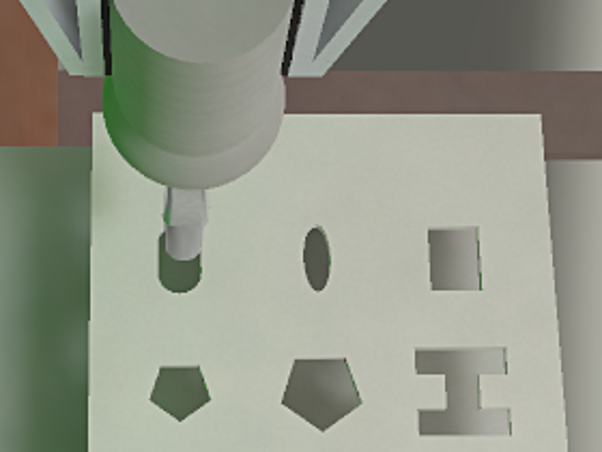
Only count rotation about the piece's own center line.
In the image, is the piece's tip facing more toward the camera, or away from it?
away
